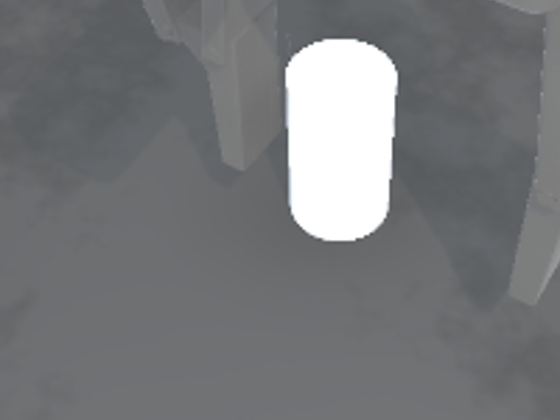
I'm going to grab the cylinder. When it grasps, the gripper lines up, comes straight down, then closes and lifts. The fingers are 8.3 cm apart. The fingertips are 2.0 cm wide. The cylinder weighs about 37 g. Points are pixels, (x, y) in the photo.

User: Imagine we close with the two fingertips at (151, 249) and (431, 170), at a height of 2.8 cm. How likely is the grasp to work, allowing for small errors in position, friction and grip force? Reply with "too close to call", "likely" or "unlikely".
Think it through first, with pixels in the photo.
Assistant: Way in: clear.
The fingers overlap it by 2.7 cm from their tips.
They meet a corner or a slope.
That's too steep for friction to hold.
Answer: unlikely
